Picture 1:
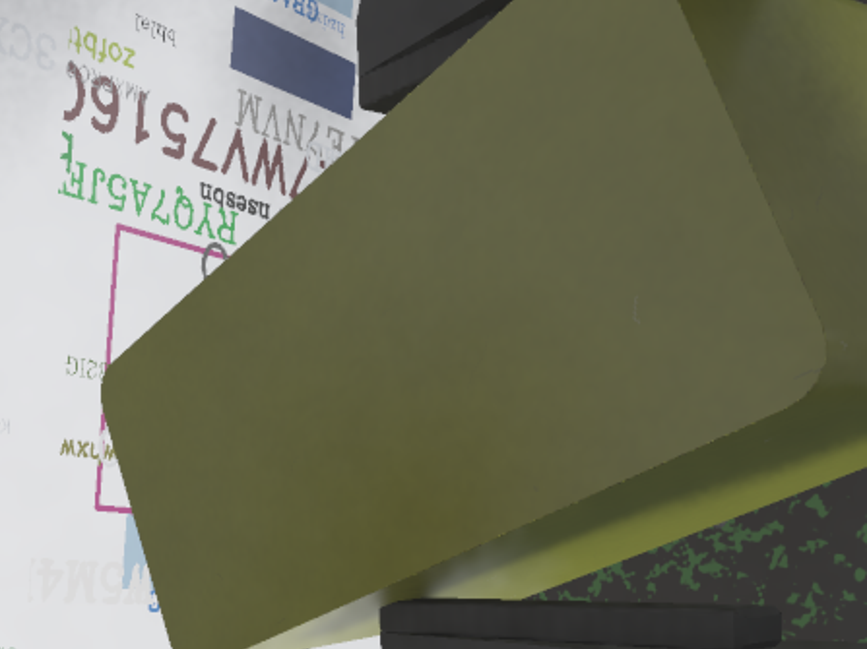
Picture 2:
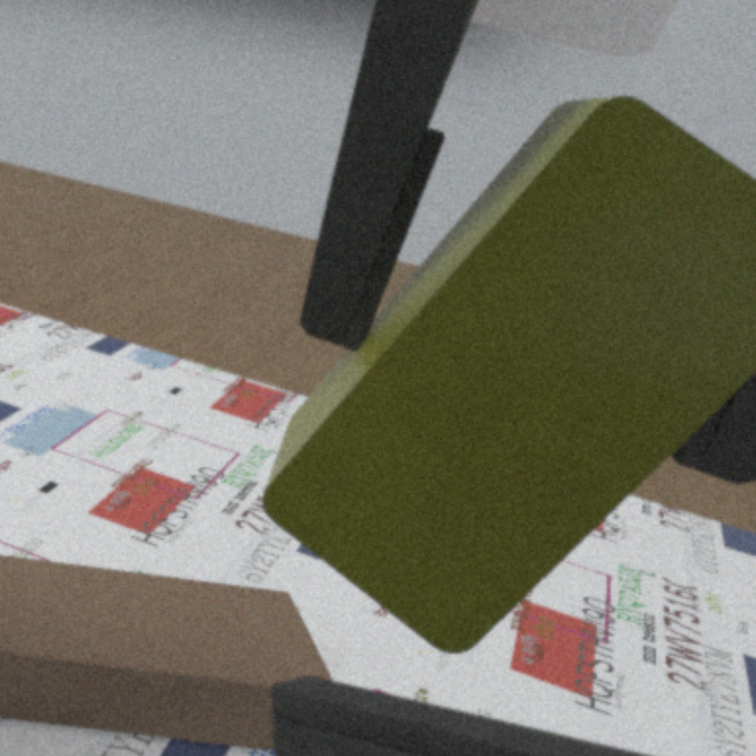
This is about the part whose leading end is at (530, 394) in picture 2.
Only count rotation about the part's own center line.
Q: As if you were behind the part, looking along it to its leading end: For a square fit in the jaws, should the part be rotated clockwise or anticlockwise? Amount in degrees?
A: 18.7 degrees clockwise

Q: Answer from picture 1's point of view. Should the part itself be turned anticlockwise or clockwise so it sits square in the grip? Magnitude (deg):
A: 18.7 degrees clockwise
